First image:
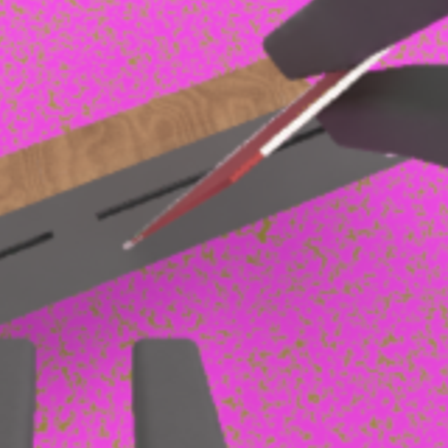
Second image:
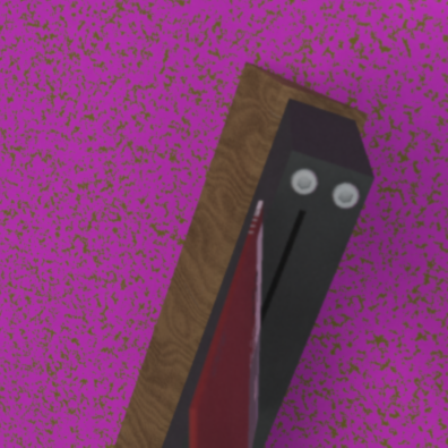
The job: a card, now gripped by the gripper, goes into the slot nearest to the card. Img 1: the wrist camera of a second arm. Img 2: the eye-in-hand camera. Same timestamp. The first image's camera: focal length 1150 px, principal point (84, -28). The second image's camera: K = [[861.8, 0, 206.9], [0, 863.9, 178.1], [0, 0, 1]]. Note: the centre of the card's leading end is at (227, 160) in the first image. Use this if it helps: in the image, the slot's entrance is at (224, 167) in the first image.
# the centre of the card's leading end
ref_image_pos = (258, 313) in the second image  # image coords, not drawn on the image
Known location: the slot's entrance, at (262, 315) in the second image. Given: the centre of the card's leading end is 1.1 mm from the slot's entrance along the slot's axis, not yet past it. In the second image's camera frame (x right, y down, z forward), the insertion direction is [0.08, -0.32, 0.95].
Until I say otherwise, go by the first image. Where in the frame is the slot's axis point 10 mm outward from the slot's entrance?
(238, 163)
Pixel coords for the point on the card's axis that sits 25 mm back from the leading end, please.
(260, 136)
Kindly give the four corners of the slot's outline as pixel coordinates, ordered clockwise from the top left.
(100, 212), (339, 119), (342, 125), (103, 218)
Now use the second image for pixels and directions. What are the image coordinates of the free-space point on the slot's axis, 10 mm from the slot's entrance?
(261, 337)
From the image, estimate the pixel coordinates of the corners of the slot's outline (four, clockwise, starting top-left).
(298, 214), (304, 215), (229, 408), (223, 407)
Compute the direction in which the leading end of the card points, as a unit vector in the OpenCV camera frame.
[0.16, -0.28, 0.95]
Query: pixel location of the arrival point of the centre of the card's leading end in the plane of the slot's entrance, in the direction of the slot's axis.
(258, 311)
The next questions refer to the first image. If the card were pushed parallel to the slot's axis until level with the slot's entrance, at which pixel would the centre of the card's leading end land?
(225, 160)
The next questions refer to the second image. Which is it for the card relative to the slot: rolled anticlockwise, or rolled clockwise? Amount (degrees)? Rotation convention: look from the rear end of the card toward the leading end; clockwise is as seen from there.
18 degrees anticlockwise
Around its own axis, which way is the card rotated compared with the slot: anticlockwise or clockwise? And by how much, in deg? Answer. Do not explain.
18 degrees anticlockwise
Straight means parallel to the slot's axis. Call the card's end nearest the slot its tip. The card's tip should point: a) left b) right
a
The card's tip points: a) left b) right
b
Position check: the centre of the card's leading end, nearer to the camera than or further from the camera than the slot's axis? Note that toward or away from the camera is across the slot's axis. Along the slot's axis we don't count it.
nearer
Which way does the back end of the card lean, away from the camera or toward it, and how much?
Toward the camera, 2 degrees.
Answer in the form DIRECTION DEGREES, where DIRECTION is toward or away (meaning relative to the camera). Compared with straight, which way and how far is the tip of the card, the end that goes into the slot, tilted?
away 2
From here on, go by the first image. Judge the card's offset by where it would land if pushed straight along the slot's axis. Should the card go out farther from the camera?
No
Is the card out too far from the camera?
Yes
